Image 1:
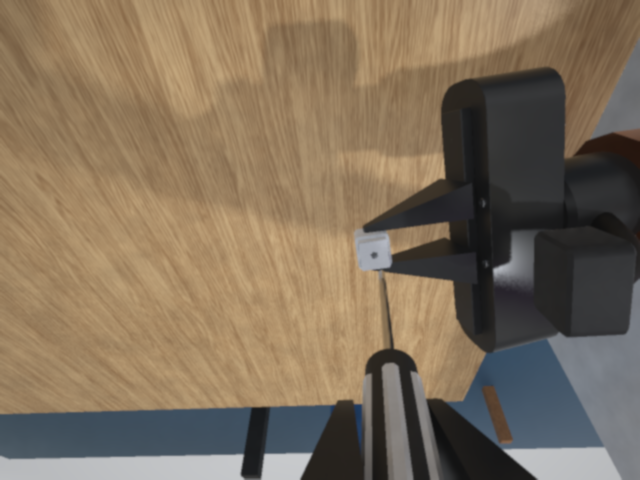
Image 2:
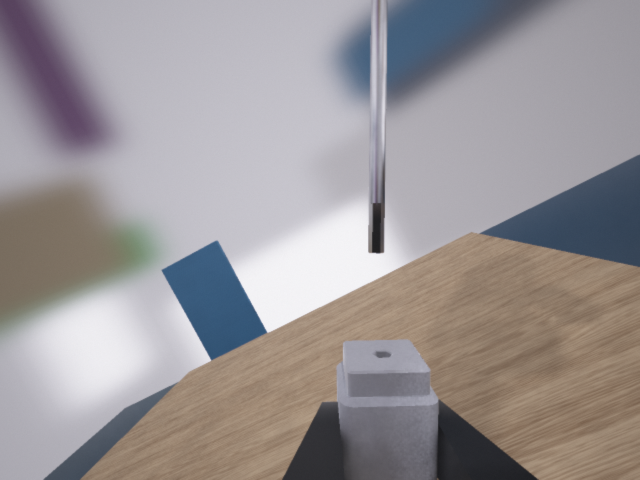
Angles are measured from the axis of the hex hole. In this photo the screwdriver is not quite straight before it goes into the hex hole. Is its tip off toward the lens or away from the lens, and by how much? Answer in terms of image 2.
Toward the lens, 4°
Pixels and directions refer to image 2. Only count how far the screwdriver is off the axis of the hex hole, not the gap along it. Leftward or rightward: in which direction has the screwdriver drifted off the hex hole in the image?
Leftward
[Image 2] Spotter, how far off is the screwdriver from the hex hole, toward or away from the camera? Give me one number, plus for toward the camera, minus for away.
+1.5 mm
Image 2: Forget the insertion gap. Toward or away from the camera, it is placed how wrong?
Too much toward the camera
